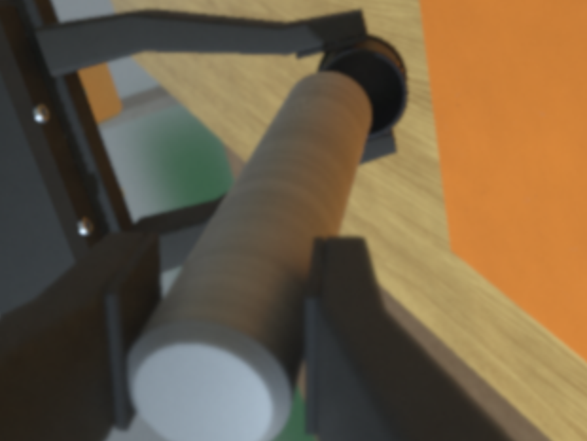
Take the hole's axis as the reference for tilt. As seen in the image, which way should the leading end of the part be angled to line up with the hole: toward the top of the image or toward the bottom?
bottom
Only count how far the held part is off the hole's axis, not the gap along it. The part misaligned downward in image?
Yes
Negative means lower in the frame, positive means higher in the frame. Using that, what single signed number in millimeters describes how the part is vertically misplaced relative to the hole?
-2 mm
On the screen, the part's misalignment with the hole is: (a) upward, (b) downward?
(b) downward
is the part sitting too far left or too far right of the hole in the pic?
too far left
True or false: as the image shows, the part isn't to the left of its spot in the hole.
False
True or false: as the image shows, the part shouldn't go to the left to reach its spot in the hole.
True
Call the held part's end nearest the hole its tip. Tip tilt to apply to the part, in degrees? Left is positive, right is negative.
+7°
